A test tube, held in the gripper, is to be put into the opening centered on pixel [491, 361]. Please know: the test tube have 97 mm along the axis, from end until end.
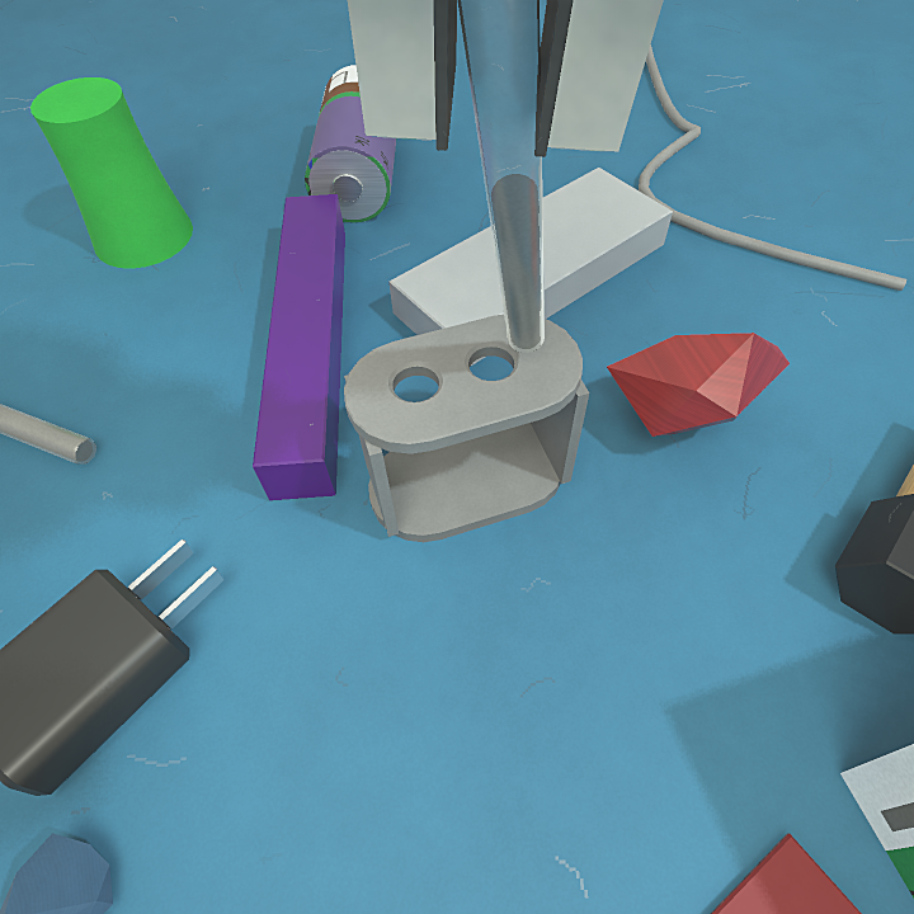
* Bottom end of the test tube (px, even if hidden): (526, 337)
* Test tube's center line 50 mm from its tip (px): (515, 211)
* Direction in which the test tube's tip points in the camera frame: [0.13, 0.24, 0.96]
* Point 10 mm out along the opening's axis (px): (492, 331)
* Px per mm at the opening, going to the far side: 3.1
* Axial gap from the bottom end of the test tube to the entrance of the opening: 7.9 mm
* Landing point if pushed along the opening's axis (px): (524, 360)
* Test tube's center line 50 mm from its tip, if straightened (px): (543, 129)

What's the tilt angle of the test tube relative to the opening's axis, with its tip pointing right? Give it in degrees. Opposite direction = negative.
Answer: 5

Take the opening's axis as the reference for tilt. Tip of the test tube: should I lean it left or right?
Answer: Left.

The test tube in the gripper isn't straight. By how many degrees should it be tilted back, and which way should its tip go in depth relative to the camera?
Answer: 21°, tip toward the camera

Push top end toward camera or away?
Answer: away

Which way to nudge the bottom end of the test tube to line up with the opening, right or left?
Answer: Left
